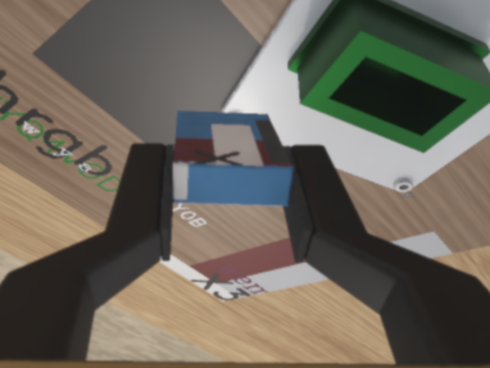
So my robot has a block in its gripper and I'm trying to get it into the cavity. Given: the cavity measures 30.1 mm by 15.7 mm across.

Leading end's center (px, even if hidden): (221,127)
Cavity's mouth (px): (395,99)
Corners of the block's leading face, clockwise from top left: (178,111), (265,114), (262,142), (178,140)
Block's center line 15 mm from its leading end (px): (226,153)
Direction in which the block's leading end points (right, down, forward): [0.00, -0.35, 0.94]
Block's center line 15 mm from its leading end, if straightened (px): (215,172)
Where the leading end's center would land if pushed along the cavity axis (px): (224,100)
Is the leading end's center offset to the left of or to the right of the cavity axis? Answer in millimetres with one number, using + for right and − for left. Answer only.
-44.5
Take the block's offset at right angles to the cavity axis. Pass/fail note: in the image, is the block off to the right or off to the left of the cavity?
Off to the left
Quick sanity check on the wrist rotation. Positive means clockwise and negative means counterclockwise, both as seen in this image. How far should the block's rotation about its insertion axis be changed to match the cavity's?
21°
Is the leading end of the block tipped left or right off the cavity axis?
Left
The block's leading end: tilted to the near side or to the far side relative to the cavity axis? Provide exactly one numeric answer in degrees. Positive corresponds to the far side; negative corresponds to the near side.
21
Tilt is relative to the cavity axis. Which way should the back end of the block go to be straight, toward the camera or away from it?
Away from the camera, by 21°.
